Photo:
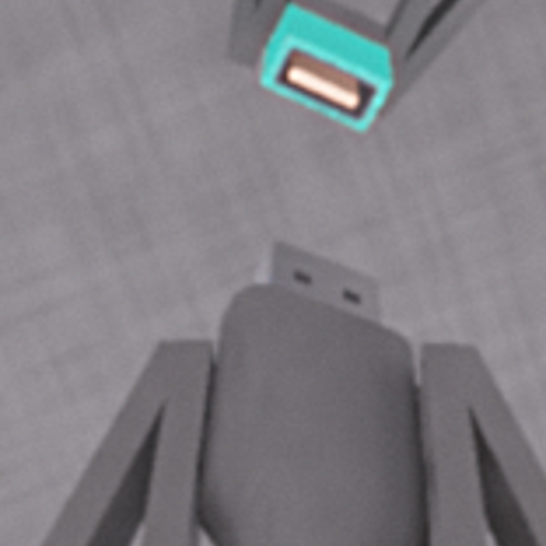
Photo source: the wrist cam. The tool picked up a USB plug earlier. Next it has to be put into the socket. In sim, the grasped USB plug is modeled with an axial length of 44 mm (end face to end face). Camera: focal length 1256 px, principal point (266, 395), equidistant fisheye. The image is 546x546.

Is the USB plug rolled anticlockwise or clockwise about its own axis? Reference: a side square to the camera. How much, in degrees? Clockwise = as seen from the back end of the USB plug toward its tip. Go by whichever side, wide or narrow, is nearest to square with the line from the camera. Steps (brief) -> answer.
Across its tip, its midline runs from (265, 254) to (370, 295)
Square to the camera, that would run from (260, 274) to (376, 275)
So it's rolled about 24° clockwise
Answer: Clockwise, 24°

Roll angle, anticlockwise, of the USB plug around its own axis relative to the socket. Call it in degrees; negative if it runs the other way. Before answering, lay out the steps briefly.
Across its tip, its midline runs from (265, 254) to (370, 295)
Matched to the socket, that would run from (266, 252) to (369, 297)
So it's rolled about 2° anticlockwise
Answer: 2

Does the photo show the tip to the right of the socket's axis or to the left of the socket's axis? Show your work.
Tip at (318, 275), socket at (326, 84)
Gap along the axis ≈ 47.2 mm
Pushed straight in, it lands at (320, 96)
Its miss has a component of 5.7 px to the left
Scale that way ≈ 7.38 px/mm
Offset = 5.7 / 7.38 = 0.8 mm
Answer: Left

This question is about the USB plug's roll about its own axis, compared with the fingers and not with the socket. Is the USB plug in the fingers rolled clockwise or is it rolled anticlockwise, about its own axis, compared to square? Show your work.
Across its tip, its midline runs from (265, 254) to (370, 295)
Square in the fingers, that would run from (260, 274) to (376, 275)
So it's rolled about 24° clockwise
Answer: Clockwise

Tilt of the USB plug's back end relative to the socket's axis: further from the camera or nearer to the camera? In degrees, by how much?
0°

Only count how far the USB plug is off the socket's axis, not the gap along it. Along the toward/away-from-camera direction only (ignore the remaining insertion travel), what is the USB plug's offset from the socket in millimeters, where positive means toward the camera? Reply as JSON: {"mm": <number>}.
{"mm": -1.8}

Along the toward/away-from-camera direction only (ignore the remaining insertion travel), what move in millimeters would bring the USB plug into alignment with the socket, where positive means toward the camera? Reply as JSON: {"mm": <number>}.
{"mm": 1.8}

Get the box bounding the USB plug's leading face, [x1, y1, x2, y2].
[256, 236, 380, 311]

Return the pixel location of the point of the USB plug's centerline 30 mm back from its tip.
(316, 462)

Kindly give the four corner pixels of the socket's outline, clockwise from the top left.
(293, 49), (376, 88), (359, 118), (276, 80)

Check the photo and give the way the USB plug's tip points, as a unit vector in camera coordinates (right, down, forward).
[0.04, -0.60, 0.80]

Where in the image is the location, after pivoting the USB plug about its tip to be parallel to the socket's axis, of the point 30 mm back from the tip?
(315, 460)
